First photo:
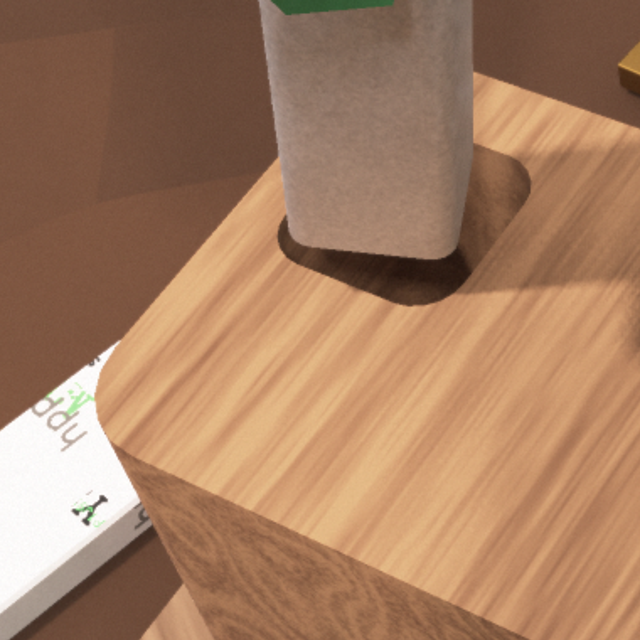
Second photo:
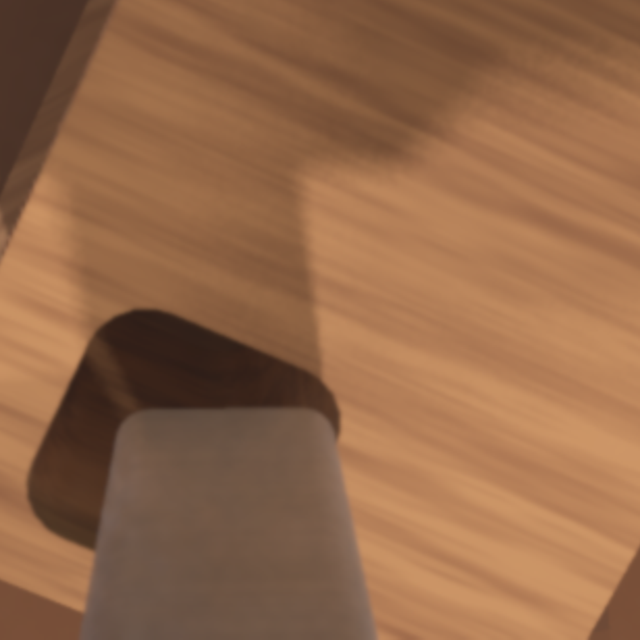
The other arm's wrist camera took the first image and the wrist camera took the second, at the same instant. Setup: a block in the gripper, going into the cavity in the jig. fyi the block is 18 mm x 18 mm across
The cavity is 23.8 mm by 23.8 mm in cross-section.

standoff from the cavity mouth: 7 mm
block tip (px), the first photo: (382, 189)
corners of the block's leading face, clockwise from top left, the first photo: (313, 119), (476, 136), (454, 263), (284, 245)
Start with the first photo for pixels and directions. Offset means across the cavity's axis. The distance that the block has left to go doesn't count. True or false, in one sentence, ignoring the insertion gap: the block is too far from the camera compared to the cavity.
False, it is not too far from the camera.
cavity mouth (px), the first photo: (404, 209)
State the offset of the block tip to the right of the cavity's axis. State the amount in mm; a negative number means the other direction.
-2
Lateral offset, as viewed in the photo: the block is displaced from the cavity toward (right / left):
Left
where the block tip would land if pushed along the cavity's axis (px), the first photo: (395, 235)
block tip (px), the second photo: (225, 517)
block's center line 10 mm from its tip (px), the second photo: (226, 593)
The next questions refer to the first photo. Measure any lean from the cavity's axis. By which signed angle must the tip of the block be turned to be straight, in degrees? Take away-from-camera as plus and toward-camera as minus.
-4°
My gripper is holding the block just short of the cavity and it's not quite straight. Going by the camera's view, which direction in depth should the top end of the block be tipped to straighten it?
Away from the camera
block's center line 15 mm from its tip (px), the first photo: (376, 90)
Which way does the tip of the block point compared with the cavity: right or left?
Left
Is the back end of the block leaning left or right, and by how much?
Right, 8°
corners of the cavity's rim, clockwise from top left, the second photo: (113, 288), (362, 393), (249, 615), (6, 516)
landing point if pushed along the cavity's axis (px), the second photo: (226, 459)
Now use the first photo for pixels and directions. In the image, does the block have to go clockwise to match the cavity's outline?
Yes.
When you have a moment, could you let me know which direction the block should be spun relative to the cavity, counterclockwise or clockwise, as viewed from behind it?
Clockwise
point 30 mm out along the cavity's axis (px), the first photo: (349, 2)
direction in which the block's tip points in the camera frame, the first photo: [-0.05, 0.54, 0.84]
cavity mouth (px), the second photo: (183, 455)
